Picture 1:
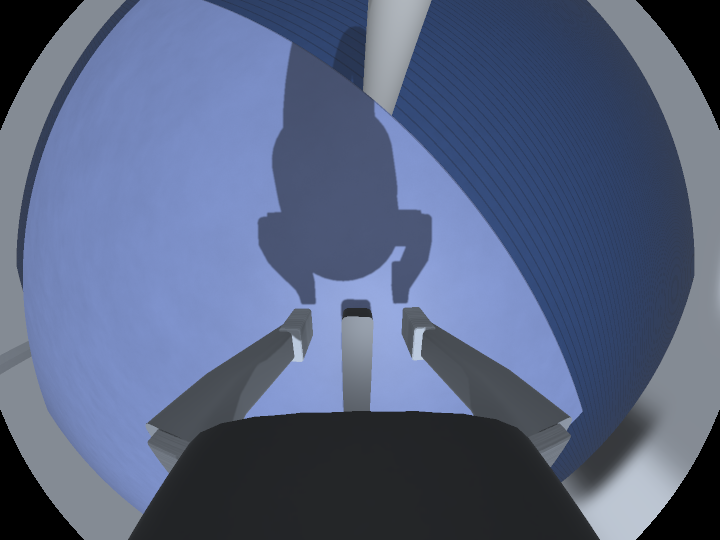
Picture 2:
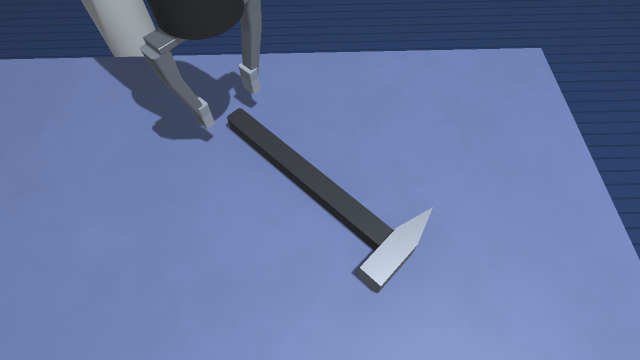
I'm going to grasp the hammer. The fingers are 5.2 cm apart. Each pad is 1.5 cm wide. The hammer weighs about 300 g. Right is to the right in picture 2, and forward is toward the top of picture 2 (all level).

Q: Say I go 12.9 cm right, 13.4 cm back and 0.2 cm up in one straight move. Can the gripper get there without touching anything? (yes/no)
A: yes
